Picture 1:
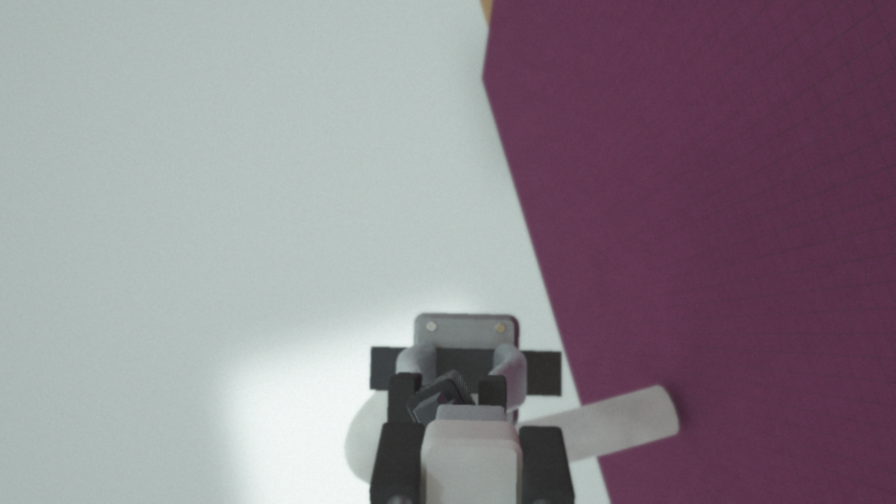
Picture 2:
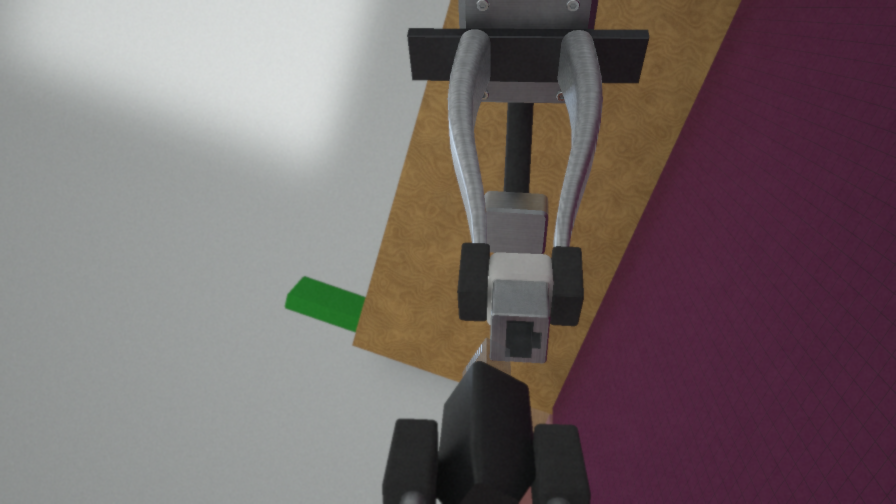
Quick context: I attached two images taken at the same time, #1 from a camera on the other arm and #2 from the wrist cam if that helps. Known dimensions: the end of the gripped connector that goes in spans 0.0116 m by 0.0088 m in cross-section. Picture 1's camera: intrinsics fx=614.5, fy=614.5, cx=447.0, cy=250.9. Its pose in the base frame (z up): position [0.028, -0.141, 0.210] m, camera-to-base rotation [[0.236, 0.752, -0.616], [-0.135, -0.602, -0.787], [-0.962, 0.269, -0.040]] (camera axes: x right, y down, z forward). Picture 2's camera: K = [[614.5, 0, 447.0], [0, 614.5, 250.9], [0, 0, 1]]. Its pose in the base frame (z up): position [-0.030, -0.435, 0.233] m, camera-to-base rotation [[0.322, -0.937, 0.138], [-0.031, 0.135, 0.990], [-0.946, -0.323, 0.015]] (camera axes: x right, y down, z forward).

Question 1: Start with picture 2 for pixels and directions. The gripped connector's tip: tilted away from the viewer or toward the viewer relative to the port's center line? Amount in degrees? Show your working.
If it were straight, the gripped connector would be seen about 40° from end-on
It's seen about 33° from end-on
Its tail end leans 40 - 33 = 7° toward the viewer, so its tip points away from the viewer
So: 7 deg away

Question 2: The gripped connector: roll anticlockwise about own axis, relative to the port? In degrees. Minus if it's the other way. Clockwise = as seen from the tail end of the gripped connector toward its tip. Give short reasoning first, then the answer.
Across its tip, its midline runs from [470, 351] to [501, 367]
Matched to the port, that would run from [468, 359] to [503, 360]
So it's rolled about 29° clockwise
So: -29

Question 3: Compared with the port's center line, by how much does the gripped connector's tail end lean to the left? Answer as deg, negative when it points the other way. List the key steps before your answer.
Tip at [486, 359]
30 mm back along its center line: [485, 441]
If it were straight, that would be at [478, 455]
The difference has a component of 6.2 px to the right
At about 4.91 px/mm, that's 6.2 / 4.91 = 1.3 mm
Its tail end leans asin(1.3 / 30) = 2° that way, so its tip points to the left
So: -2

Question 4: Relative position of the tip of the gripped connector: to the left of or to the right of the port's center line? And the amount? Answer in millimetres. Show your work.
Tip at [486, 359], port at [519, 339]
Gap along the axis ≈ 8.8 mm
Pushed straight in, it lands at [487, 337]
Its miss has a component of 31.6 px to the left
Scale that way ≈ 3.88 px/mm
Offset = 31.6 / 3.88 = 8.1 mm
So: 8.1 mm left

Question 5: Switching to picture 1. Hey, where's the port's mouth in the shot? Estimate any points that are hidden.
[470, 439]

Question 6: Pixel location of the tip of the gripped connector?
[436, 426]

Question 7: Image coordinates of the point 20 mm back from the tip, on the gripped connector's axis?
[442, 413]

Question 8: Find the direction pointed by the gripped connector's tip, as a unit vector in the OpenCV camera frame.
[-0.07, -0.11, -0.99]

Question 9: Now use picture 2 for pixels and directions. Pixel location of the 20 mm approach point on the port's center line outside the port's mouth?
[519, 393]

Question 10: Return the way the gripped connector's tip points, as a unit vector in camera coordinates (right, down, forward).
[0.06, -0.39, 0.92]

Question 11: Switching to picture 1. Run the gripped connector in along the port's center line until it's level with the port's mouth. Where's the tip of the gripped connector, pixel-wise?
[434, 438]
